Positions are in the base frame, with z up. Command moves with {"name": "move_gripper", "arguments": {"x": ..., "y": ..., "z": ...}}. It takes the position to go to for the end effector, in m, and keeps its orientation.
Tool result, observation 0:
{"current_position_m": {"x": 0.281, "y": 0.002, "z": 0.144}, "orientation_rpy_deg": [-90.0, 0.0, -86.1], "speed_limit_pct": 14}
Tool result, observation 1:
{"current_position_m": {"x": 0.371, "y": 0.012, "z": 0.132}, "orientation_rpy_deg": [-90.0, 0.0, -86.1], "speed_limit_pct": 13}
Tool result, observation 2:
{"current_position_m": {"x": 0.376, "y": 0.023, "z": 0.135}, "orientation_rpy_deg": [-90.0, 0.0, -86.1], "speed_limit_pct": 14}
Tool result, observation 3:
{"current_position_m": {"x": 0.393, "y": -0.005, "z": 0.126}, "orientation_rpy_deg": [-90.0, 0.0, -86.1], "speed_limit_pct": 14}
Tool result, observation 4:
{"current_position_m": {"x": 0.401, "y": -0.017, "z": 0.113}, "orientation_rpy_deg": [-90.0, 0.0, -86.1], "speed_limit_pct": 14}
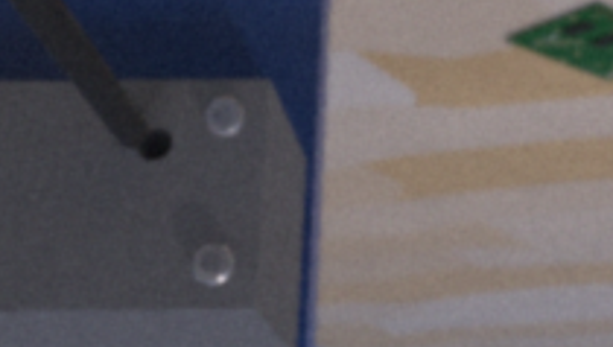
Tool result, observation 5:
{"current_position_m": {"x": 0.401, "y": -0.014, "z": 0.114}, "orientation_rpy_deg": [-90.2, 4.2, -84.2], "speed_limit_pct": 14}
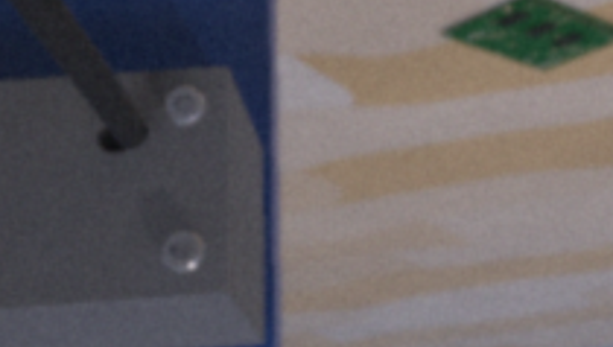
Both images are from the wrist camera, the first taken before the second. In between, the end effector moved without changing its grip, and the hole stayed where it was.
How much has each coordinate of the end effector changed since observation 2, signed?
{"x": 0.025, "y": -0.037, "z": -0.021}
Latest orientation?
[-90.2, 4.2, -84.2]
